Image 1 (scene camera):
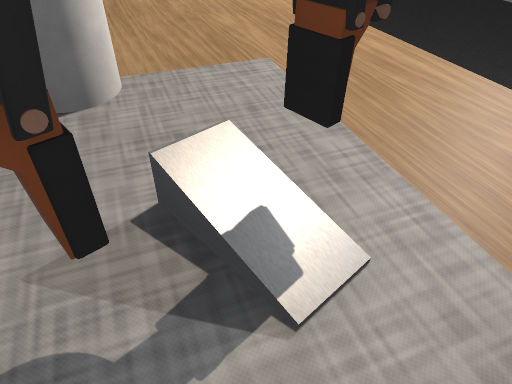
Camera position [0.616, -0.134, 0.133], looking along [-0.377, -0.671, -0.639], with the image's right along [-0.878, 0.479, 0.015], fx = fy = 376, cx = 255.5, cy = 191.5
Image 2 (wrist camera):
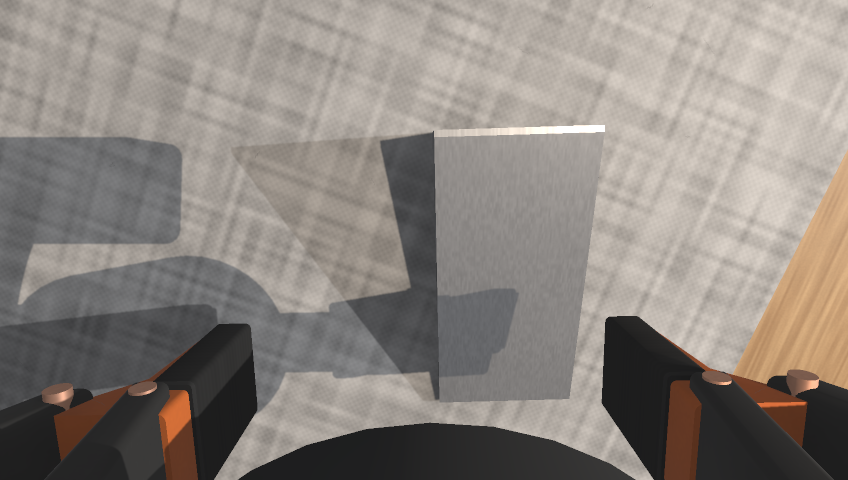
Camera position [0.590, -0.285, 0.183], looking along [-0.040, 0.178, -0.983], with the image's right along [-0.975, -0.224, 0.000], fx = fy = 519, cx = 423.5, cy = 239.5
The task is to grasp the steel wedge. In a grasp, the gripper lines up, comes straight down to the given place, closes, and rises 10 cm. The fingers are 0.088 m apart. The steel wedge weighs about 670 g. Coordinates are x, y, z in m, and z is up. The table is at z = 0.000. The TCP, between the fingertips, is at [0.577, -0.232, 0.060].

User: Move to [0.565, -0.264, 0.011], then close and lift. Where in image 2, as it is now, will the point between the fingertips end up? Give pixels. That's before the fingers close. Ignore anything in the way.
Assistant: [482, 221]

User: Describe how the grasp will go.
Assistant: It's held firmly, and lifts cleanly.

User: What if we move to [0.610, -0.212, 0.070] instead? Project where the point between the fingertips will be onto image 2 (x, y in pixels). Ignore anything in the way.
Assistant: [271, 429]

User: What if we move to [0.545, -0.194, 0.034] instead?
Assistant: [499, 461]
